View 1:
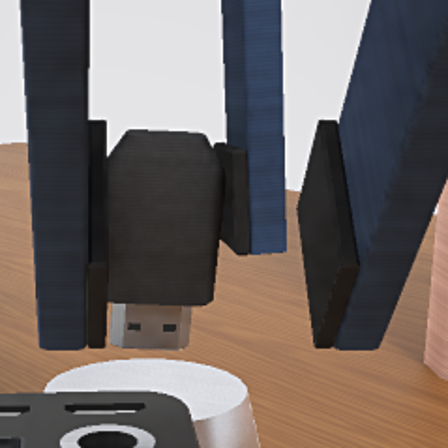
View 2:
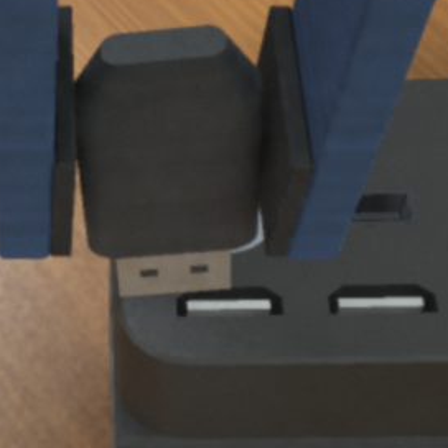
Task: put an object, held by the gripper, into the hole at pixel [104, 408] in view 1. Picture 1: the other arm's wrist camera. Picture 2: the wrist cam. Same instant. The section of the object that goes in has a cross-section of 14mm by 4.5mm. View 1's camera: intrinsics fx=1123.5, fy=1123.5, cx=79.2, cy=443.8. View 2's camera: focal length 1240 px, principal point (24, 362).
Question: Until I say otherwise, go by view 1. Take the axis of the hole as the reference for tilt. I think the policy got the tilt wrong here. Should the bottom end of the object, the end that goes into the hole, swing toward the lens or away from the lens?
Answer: toward
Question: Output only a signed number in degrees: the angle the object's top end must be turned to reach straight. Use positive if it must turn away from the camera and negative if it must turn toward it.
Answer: 5
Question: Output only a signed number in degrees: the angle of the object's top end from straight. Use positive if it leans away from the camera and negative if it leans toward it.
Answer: -5
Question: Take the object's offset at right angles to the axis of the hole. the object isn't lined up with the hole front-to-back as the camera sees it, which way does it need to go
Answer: forward, toward the camera
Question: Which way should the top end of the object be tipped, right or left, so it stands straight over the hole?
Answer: It should be tipped left.
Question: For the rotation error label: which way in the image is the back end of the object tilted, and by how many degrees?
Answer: Right, 4°
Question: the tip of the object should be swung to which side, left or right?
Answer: right
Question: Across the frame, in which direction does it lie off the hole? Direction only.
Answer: right
